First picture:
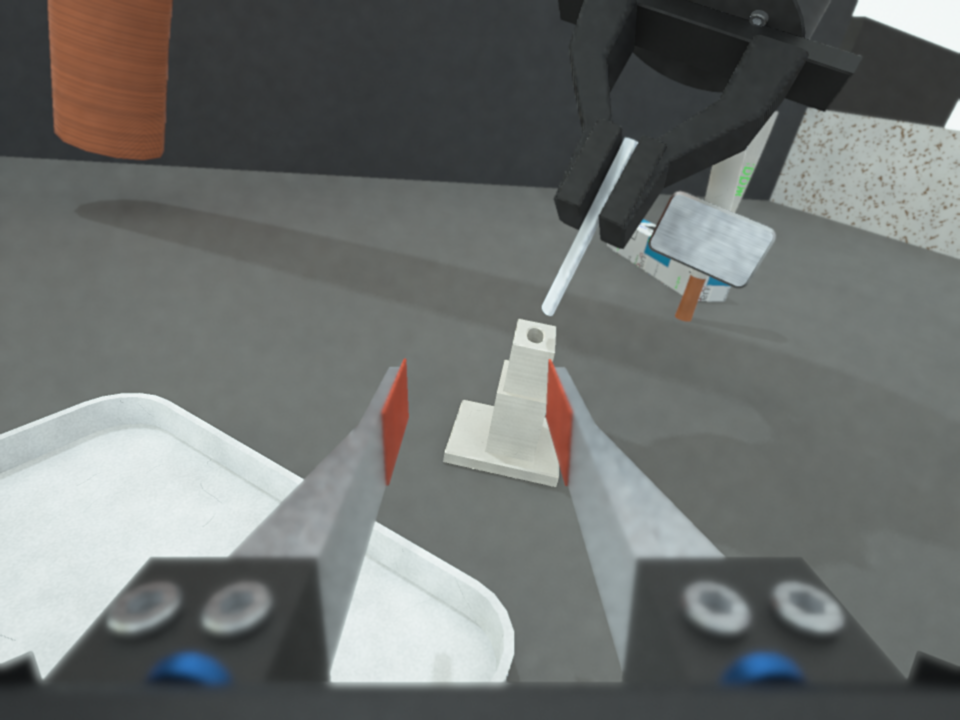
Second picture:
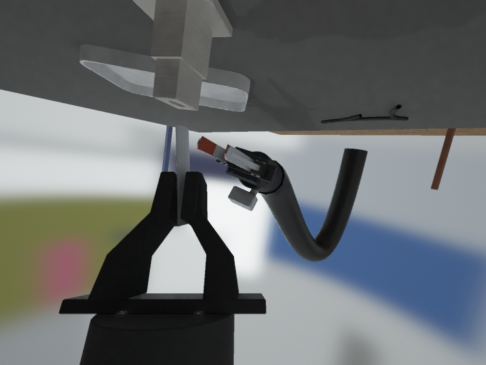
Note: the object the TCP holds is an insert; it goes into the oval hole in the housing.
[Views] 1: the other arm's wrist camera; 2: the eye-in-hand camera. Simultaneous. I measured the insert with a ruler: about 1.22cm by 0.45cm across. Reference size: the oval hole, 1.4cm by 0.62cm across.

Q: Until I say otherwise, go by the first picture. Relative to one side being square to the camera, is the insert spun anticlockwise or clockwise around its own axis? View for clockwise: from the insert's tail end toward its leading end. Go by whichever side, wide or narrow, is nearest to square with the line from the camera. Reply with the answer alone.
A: Anticlockwise

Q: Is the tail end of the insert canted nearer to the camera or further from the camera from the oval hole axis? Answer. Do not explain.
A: Further

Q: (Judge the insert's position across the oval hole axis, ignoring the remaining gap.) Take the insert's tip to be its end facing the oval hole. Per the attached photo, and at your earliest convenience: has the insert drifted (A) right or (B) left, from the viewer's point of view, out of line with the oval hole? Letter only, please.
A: A

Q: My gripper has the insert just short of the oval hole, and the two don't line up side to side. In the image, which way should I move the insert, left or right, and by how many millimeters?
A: Left, 2 mm

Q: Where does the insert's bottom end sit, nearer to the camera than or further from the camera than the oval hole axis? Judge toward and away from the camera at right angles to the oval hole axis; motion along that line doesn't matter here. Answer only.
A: Nearer

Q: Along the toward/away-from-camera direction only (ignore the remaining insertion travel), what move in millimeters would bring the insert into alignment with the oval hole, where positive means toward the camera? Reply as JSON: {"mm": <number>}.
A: {"mm": -5}

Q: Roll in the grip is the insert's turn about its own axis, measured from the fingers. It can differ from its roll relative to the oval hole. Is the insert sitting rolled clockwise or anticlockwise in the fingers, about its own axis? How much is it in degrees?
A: 18.6° anticlockwise

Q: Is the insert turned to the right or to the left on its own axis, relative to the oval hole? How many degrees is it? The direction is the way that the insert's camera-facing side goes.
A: 1.3° right

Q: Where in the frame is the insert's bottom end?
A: [547, 309]

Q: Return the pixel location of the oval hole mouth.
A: [535, 334]

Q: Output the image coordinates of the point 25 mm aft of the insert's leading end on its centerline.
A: [580, 244]

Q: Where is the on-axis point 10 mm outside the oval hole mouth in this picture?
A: [541, 309]

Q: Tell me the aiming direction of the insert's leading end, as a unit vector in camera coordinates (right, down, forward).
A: [-0.38, 0.83, 0.40]

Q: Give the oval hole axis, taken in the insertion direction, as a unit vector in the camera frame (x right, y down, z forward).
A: [-0.15, 0.87, 0.47]

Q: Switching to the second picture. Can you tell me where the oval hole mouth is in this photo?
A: [177, 104]

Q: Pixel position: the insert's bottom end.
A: [182, 127]

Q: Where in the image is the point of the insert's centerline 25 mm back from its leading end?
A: [183, 167]

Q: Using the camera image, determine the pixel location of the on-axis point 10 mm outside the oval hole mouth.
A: [175, 121]

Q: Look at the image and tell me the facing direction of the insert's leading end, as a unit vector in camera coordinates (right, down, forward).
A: [-0.03, -1.00, 0.02]

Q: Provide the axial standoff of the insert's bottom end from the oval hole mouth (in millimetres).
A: 12

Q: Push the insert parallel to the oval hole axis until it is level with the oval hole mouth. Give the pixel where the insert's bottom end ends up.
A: [184, 107]

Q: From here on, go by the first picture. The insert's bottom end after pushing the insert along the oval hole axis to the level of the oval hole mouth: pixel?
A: [540, 340]

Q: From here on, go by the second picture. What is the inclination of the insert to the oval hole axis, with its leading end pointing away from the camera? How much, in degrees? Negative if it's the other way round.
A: 11.9

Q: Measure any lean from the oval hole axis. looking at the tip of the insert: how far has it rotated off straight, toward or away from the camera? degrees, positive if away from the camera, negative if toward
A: +11.9°
